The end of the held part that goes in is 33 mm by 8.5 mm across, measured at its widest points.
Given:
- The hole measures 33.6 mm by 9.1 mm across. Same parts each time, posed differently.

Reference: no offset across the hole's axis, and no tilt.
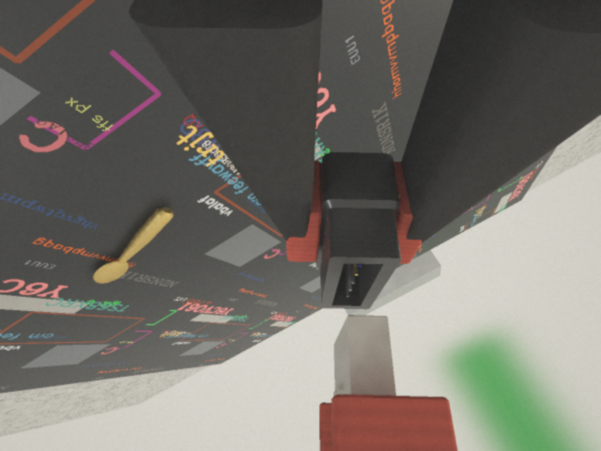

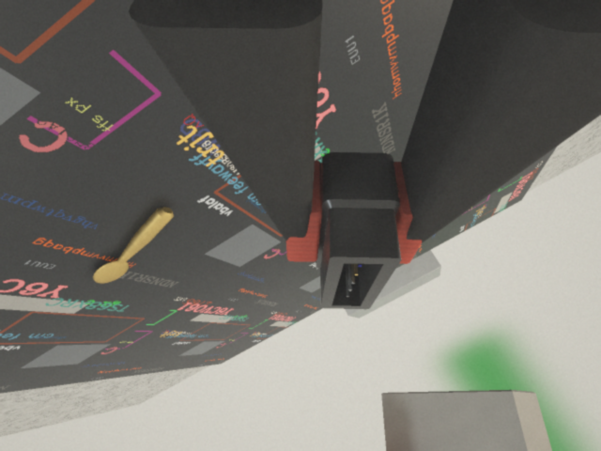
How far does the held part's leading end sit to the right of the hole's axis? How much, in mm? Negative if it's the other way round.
+19.5
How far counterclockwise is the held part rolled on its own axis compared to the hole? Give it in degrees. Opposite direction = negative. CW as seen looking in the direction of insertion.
-33
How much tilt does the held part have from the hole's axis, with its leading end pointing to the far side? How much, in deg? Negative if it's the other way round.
-1
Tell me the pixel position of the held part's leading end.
[447, 392]
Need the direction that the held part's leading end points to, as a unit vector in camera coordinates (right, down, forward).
[0.03, -0.87, 0.48]

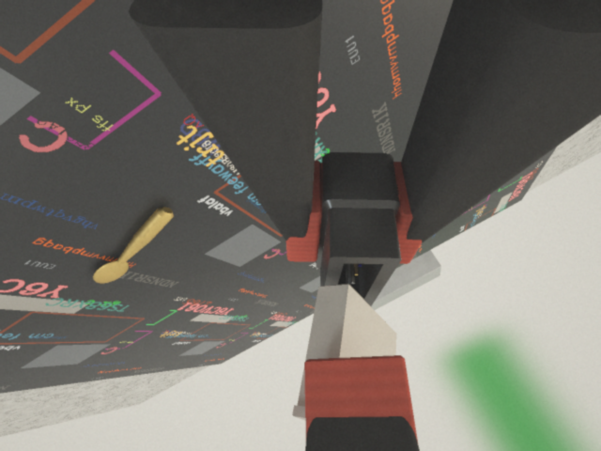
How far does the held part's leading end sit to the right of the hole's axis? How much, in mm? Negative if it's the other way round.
+1.7
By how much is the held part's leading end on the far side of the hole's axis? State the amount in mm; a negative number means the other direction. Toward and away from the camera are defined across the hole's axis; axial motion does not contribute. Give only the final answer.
+6.0
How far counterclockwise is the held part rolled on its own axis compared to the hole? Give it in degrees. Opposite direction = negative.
+33
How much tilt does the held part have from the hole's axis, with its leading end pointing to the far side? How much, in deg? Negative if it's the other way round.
+6
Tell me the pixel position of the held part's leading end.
[361, 311]
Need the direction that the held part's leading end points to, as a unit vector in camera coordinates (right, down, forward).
[0.20, -0.81, 0.55]

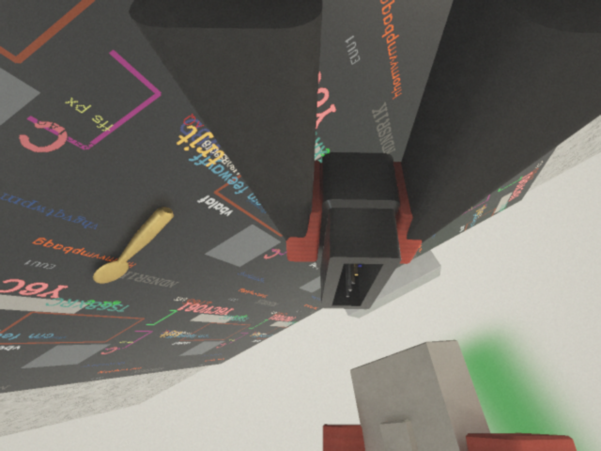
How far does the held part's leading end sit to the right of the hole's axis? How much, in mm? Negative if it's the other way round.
+9.3
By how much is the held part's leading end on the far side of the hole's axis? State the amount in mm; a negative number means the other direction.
+3.1
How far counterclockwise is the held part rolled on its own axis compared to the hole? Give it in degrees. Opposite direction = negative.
-21
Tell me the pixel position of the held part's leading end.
[395, 356]
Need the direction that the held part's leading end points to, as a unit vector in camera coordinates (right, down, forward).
[-0.13, -0.85, 0.50]

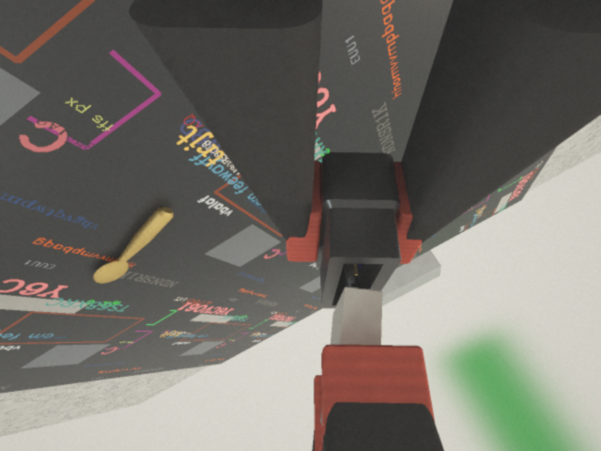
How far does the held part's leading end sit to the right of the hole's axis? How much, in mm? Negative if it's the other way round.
-0.2
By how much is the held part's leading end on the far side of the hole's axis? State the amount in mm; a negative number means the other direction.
+2.1
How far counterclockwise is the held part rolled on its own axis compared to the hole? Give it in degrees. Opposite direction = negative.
0
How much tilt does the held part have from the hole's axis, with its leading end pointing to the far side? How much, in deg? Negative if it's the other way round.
-4
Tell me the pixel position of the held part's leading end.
[353, 303]
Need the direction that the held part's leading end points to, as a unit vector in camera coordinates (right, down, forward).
[0.13, -0.90, 0.42]

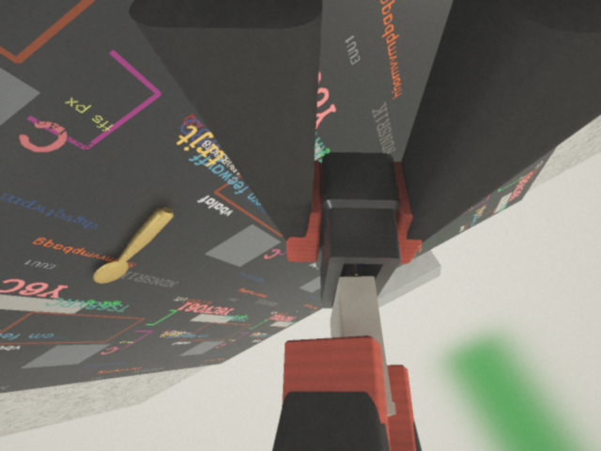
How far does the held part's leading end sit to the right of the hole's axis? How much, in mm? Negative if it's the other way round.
-1.5
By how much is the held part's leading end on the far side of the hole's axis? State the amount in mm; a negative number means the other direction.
+6.4
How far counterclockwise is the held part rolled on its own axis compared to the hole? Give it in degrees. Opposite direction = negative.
0
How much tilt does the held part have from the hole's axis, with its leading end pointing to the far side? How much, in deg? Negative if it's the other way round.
+4
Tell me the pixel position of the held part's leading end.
[348, 300]
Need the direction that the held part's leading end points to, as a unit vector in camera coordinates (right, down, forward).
[-0.01, -0.83, 0.56]

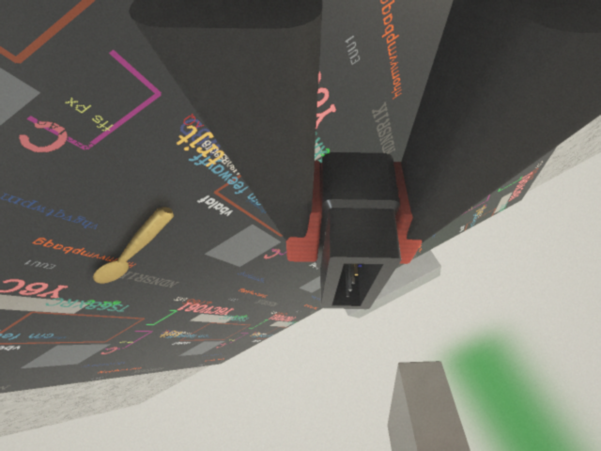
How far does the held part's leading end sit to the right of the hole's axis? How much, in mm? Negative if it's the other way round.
+11.4
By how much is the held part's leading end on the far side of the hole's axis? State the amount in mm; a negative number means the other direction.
+3.1
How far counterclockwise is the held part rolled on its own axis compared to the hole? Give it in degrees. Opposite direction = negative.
+6
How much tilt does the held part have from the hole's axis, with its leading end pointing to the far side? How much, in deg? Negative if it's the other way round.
+20
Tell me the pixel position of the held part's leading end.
[410, 396]
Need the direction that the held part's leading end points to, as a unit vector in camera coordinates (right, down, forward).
[0.01, -0.64, 0.77]

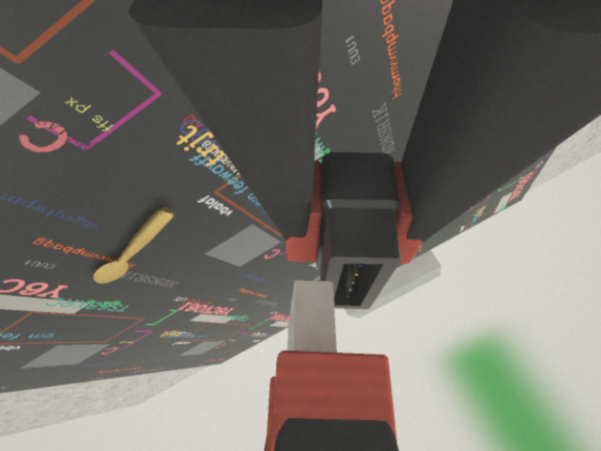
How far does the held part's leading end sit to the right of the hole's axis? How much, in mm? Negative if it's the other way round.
-12.5
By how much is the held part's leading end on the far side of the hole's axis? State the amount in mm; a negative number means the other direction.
-1.4
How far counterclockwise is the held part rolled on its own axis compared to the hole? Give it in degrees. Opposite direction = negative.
-4
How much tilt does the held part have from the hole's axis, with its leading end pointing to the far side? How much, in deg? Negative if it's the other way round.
+5
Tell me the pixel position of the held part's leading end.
[306, 307]
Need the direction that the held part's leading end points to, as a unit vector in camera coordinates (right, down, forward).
[0.00, -0.82, 0.57]
